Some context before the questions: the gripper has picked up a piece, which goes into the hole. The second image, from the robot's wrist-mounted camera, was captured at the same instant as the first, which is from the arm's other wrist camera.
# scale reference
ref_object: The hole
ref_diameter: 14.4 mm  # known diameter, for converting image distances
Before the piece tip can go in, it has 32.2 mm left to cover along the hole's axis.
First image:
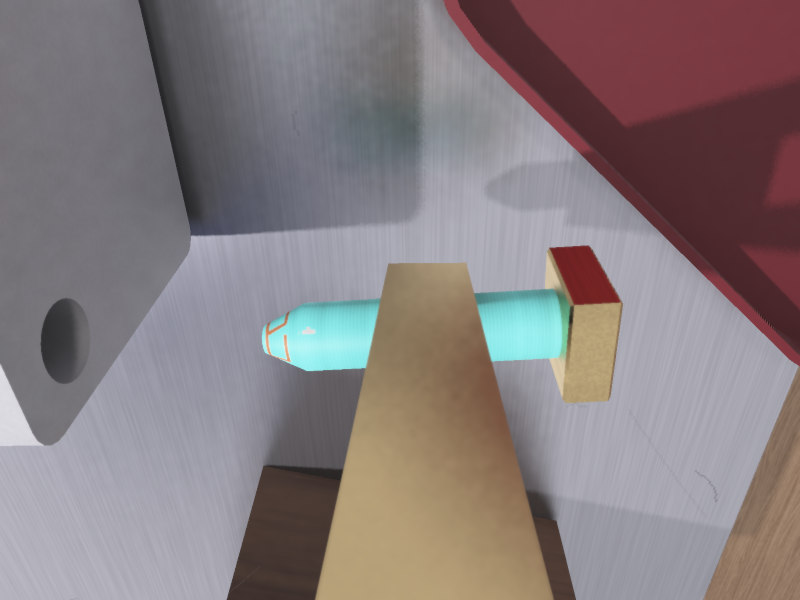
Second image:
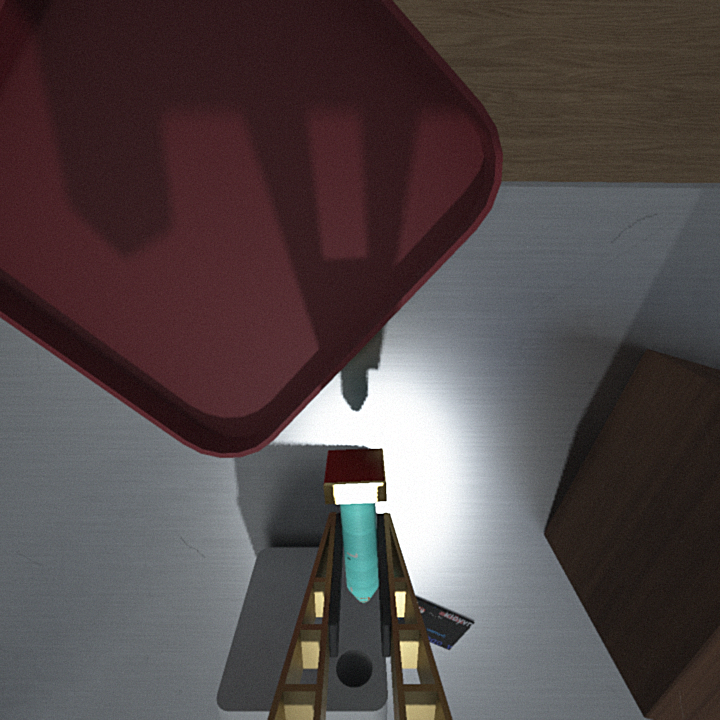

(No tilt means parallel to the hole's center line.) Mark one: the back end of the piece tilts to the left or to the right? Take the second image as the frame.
left
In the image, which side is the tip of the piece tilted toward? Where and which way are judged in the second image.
Right
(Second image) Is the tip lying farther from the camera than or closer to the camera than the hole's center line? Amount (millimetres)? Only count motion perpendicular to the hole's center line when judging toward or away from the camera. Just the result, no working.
5.0 mm farther
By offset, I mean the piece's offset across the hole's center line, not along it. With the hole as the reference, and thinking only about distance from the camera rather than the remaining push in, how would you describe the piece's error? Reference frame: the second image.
Further from the camera than the target
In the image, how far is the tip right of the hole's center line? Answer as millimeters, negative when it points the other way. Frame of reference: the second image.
3.7
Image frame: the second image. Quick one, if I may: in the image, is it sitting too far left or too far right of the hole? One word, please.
right
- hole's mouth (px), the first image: (67, 340)
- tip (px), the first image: (266, 339)
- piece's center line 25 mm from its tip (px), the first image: (406, 331)
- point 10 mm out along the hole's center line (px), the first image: (126, 340)
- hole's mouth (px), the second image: (354, 667)
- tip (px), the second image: (363, 596)
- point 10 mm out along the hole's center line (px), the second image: (354, 650)
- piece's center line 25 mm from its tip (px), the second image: (360, 544)
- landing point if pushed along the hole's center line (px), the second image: (363, 655)
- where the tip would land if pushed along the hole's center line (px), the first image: (87, 341)
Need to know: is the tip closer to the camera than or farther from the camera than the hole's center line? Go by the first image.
farther
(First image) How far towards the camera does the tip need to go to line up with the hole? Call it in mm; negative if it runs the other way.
6.2
